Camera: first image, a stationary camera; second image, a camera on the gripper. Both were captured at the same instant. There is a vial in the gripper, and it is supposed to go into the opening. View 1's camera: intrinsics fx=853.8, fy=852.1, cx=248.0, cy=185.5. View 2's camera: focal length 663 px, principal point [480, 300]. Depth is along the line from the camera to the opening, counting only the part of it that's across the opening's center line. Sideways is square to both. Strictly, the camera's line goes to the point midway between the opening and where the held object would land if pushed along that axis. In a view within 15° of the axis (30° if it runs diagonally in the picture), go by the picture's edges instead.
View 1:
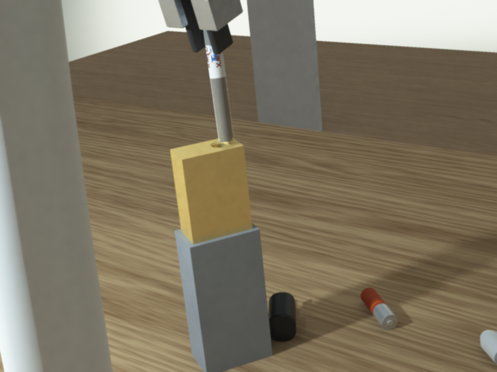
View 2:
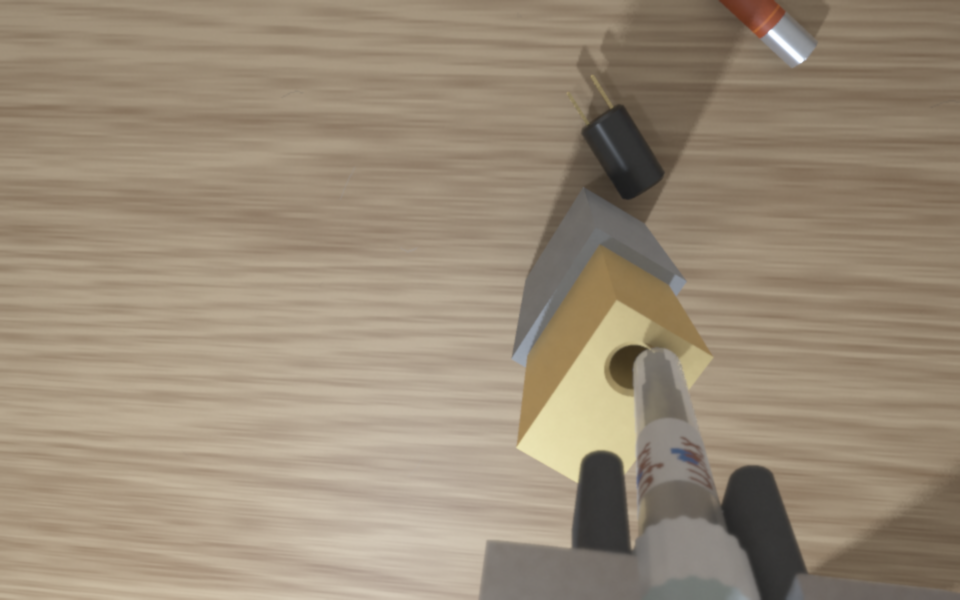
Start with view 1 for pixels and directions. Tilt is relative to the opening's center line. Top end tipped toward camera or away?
away
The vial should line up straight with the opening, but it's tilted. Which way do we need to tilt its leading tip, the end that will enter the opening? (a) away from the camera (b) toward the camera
a
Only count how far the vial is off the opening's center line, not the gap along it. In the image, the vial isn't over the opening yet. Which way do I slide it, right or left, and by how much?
Left, 5 mm
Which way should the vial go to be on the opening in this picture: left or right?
left
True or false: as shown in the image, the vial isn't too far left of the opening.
True
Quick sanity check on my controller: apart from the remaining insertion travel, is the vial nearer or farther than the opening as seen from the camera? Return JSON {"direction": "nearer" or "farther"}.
{"direction": "nearer"}
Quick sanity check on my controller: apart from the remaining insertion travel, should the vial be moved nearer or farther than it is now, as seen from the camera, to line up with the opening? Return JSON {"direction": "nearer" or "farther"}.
{"direction": "farther"}
